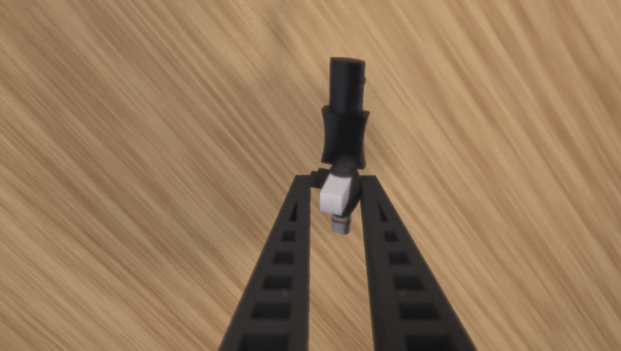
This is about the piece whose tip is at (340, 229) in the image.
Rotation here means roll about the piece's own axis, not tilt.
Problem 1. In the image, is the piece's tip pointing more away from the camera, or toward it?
Away
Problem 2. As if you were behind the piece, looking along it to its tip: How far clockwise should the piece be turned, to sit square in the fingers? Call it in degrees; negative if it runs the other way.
-17.6
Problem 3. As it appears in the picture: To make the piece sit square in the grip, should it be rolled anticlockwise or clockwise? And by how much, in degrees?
Anticlockwise, 17.6°
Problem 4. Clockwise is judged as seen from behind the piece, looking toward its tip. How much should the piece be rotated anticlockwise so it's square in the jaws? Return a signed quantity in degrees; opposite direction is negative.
+17.6
